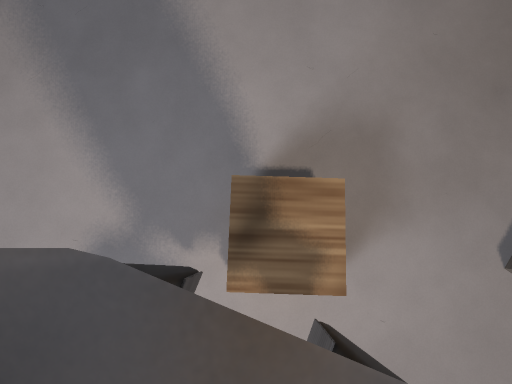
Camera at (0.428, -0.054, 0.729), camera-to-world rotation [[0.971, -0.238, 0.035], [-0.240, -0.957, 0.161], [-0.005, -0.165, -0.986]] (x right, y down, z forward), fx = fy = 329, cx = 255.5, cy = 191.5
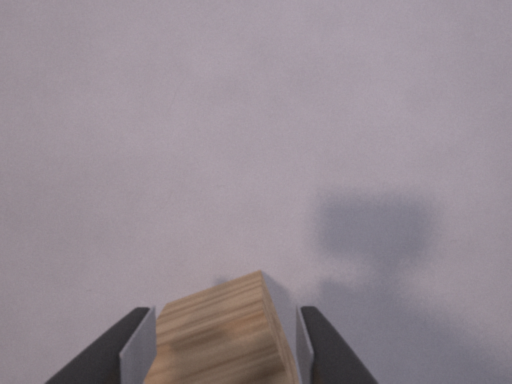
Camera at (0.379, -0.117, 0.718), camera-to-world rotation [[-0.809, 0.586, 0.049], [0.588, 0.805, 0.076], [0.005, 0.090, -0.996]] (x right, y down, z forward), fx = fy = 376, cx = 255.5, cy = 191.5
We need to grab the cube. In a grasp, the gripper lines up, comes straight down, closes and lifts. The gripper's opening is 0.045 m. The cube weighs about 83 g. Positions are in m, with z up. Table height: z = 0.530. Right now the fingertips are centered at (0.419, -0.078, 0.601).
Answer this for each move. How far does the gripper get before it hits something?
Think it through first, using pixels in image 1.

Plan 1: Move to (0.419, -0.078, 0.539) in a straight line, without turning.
Path of the gripper's tip: (250, 316) to (252, 293)
Height above the table: 0.071 m to 0.009 m
Nothing is in the way.
Answer: All the way
